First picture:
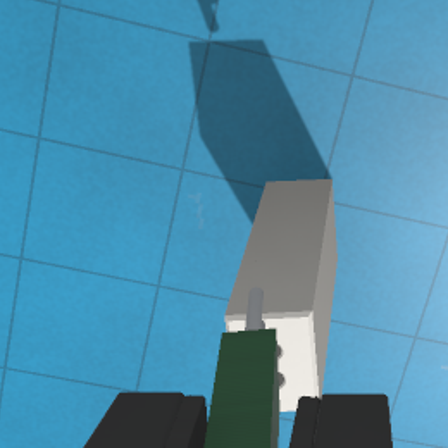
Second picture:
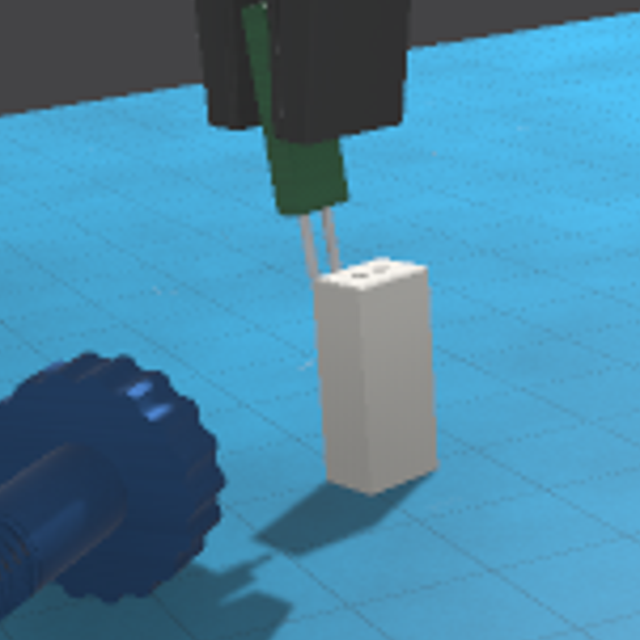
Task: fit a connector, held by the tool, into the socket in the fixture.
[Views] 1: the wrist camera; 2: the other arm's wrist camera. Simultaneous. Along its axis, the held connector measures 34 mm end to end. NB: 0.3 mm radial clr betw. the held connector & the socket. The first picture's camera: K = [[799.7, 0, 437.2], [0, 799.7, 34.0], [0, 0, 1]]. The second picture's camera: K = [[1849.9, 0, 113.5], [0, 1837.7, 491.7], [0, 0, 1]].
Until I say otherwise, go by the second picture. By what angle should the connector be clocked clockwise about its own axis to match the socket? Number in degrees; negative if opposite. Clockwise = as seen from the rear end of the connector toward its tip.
-2.3
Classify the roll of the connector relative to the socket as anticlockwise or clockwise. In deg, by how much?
Clockwise, 2.3 degrees
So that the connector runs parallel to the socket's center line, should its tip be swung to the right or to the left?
Left
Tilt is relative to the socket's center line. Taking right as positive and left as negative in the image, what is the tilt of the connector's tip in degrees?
5.6°
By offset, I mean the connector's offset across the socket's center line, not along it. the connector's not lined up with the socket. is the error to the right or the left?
to the left
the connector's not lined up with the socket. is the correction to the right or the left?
to the right
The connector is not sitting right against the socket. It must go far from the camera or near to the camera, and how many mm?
Far from the camera, by 6 mm.
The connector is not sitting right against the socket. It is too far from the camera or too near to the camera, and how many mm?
Too near to the camera, by 6 mm.
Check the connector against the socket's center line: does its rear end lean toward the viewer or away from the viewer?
Away
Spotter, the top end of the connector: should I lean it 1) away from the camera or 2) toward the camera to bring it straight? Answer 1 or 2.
2
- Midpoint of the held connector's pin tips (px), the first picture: (257, 309)
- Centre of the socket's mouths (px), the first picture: (272, 366)
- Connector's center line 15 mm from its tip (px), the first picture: (246, 422)
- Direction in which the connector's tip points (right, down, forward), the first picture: [-0.16, -0.27, 0.95]
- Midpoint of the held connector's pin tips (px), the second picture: (325, 275)
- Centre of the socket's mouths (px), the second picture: (369, 272)
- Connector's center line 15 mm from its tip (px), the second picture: (305, 157)
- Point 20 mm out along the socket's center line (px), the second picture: (360, 117)
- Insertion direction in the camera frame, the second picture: [0.11, 0.93, 0.36]
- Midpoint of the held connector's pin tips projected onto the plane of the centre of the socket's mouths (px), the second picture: (326, 287)
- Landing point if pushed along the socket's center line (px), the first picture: (259, 299)
